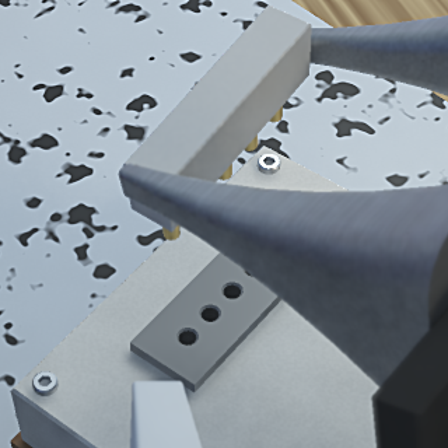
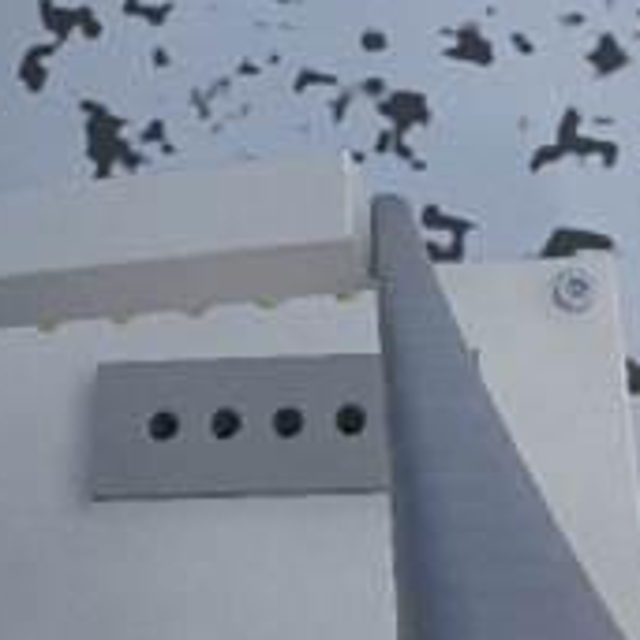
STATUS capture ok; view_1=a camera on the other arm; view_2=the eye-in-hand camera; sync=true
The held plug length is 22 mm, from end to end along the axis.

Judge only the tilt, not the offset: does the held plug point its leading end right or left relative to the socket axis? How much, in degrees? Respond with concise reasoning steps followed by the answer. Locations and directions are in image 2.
Leading end at [194, 303]
20 mm back along its center line: [134, 224]
If it were straight, that would be at [164, 221]
The difference has a component of 29.8 px left
At about 10.91 px/mm, that's 29.8 / 10.91 = 2.7 mm
Its top leans asin(2.7 / 20) = 8° that way, so its leading end points right
Answer: right, 8°
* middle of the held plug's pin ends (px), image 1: [224, 173]
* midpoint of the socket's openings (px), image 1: [232, 290]
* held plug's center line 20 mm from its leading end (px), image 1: [219, 99]
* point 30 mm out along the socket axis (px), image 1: [239, 195]
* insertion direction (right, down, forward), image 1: [0.07, 0.52, 0.85]
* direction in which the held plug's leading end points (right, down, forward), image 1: [0.16, 0.42, 0.89]
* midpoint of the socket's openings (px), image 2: [286, 421]
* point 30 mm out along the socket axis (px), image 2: [262, 337]
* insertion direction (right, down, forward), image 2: [0.09, 0.45, 0.89]
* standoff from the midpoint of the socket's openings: 41.0 mm
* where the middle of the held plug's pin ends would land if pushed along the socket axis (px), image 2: [239, 424]
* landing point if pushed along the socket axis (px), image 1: [216, 307]

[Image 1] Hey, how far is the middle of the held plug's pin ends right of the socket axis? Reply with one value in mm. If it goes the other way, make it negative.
-3.2

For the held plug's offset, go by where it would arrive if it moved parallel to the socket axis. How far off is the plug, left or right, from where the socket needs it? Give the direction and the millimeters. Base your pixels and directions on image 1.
3.2 mm left
